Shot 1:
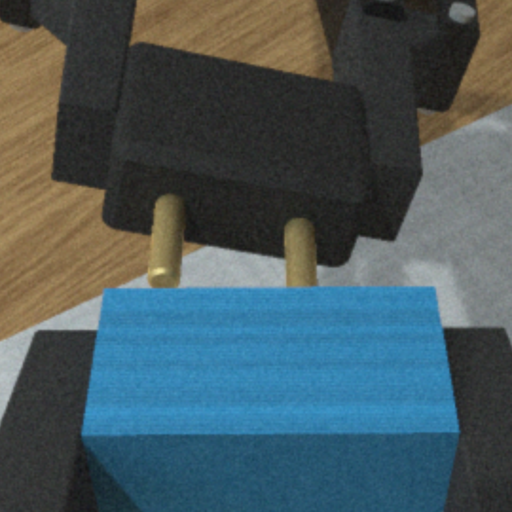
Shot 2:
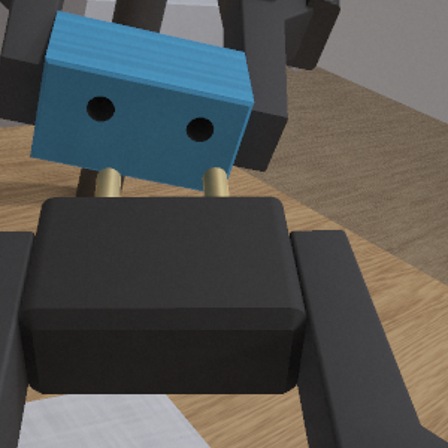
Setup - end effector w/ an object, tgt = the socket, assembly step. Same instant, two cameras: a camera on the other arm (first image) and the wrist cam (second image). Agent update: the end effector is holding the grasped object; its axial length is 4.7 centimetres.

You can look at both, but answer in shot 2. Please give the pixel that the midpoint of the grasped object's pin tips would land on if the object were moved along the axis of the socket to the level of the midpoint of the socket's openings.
(161, 145)
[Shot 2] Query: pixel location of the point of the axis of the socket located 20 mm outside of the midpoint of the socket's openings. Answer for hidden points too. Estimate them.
(149, 177)
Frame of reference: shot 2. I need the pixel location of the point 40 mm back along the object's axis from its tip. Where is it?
(162, 329)
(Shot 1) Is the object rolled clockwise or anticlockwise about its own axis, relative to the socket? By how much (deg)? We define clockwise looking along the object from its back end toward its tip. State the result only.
anticlockwise, 13°
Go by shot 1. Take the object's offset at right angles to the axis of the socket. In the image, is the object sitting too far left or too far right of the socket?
Left
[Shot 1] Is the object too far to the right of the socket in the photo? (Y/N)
N
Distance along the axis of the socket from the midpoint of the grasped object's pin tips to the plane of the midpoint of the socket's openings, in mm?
11.2 mm
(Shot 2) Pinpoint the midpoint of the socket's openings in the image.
(150, 119)
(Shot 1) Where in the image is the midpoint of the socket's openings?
(257, 327)
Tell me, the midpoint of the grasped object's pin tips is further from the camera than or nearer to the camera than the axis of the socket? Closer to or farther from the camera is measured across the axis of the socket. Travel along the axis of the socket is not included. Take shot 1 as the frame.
further
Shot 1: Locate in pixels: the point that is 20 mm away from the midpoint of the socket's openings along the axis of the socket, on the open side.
(257, 224)
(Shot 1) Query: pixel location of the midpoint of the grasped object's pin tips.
(233, 294)
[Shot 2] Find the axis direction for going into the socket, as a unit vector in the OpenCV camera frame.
[0.01, -0.63, 0.78]
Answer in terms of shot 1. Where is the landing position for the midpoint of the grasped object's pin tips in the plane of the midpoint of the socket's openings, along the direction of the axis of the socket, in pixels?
(232, 355)
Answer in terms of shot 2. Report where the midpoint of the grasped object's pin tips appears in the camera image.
(161, 176)
